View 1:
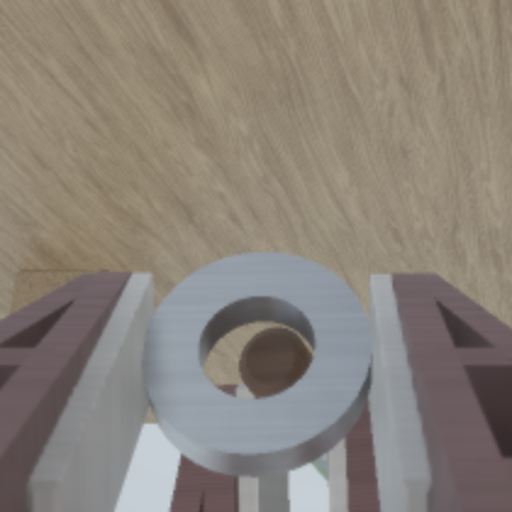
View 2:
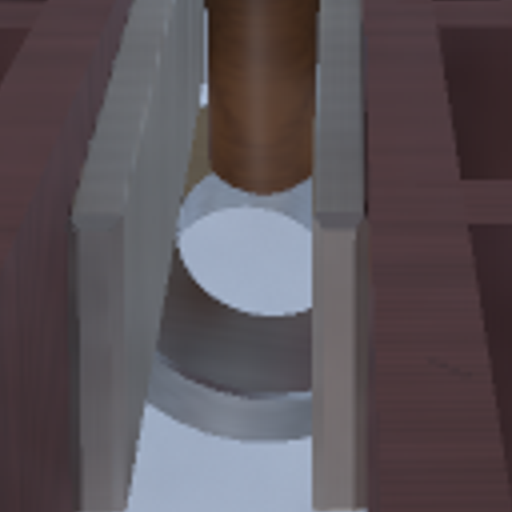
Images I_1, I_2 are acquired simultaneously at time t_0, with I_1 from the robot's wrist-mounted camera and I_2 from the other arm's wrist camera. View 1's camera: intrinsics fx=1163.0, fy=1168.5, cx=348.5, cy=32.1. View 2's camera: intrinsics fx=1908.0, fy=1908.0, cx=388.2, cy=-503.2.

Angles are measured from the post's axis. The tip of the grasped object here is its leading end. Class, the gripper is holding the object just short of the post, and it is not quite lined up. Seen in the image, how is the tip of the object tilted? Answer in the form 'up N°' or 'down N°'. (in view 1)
down 13°
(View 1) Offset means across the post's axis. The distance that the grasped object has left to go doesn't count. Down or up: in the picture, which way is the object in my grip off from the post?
down
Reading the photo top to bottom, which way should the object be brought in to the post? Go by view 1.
Toward the top
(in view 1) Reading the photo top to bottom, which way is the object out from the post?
Toward the bottom
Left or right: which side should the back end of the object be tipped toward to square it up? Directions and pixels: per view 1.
Left
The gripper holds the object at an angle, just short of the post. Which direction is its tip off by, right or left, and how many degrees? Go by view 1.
Left, 11 degrees
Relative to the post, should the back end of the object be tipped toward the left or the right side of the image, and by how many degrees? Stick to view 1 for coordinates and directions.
Toward the left side, 11 degrees
